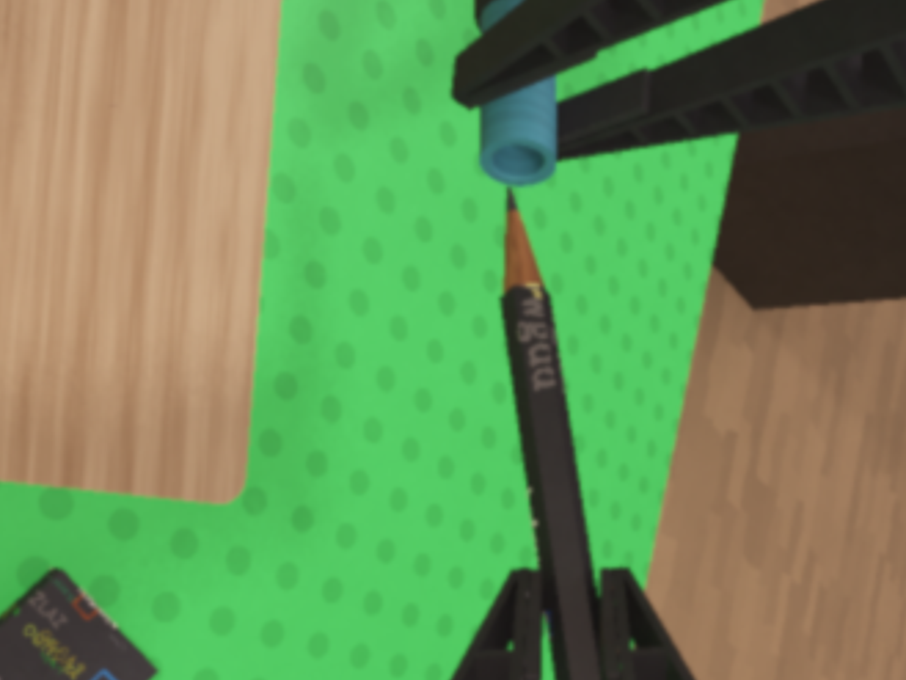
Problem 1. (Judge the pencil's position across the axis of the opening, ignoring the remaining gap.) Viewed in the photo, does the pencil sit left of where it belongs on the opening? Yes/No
Yes
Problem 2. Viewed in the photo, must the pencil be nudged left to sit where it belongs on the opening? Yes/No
No
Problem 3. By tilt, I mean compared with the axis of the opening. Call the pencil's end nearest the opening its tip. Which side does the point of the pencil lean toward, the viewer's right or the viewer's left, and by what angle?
The viewer's left, 8°
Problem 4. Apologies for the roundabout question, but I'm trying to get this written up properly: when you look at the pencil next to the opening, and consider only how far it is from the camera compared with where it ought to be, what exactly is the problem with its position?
It's too close to the camera
